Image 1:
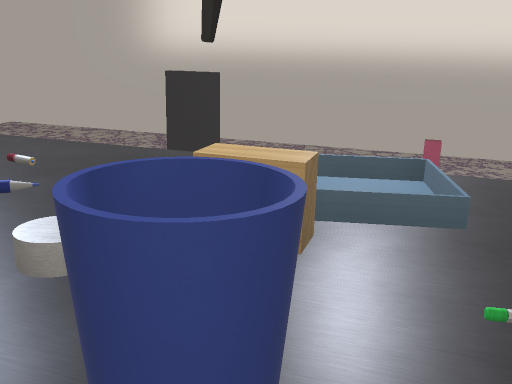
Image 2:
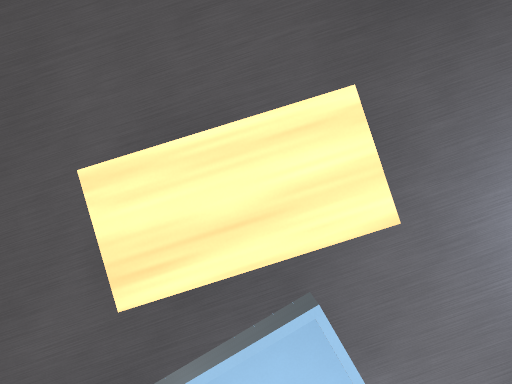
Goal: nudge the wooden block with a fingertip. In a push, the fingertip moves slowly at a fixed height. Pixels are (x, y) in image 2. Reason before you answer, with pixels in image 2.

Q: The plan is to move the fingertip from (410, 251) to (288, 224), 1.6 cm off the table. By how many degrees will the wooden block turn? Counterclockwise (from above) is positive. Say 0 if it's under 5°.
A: Center of mass: (242, 201)
Looking along the push, its line passes 0.5 cm left of the center of mass.
The fingertip meets that side 60° from head-on, so it slides along it, and the force ends up right of the center of mass.
That turns it counterclockwise.
Answer: 13
